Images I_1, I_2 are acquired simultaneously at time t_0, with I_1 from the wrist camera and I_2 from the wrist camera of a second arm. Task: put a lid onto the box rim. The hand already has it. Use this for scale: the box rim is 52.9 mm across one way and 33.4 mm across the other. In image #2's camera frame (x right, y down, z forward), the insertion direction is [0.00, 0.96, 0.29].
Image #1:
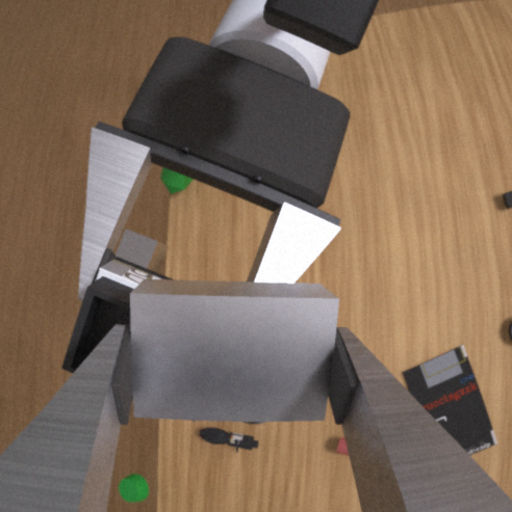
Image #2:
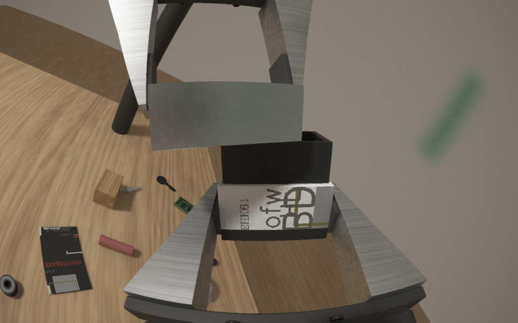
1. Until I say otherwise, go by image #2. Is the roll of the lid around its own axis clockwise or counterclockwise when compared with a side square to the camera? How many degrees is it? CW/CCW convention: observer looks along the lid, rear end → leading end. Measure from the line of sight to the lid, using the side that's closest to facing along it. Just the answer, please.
Counterclockwise, 11.1 degrees
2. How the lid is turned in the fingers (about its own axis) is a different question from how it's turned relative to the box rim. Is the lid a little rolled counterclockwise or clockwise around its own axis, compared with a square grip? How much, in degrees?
Clockwise, 0.3 degrees
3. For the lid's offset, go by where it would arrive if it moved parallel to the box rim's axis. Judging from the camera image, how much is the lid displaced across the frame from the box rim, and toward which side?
25.7 mm toward the left
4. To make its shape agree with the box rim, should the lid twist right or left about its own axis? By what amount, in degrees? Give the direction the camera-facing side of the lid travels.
Left, 20.9 degrees
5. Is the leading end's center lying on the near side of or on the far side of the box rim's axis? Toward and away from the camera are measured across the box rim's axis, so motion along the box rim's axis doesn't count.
Near side
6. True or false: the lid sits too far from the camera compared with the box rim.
False
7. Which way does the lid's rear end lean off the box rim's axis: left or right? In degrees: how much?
Right, 0.9 degrees
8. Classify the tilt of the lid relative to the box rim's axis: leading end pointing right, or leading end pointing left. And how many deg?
Left, 0.9 degrees
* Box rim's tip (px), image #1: (142, 357)
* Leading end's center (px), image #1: (230, 337)
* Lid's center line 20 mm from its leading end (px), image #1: (232, 358)
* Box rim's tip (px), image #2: (275, 135)
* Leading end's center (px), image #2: (222, 136)
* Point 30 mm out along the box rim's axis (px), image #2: (275, 79)
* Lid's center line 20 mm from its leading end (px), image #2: (221, 91)
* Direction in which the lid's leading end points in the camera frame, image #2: [-0.02, 0.96, 0.29]
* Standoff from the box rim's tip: 2.9 mm
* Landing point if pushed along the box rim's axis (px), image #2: (222, 142)
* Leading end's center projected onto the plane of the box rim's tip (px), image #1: (230, 334)
